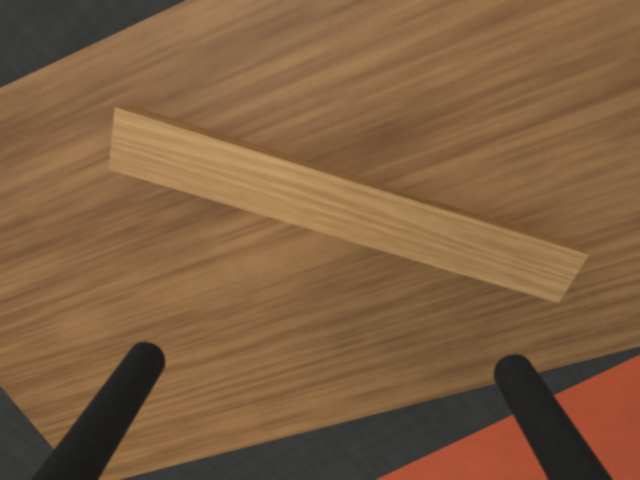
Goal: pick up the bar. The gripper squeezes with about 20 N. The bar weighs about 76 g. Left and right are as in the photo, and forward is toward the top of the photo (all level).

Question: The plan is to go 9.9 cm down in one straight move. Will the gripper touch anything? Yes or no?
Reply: No
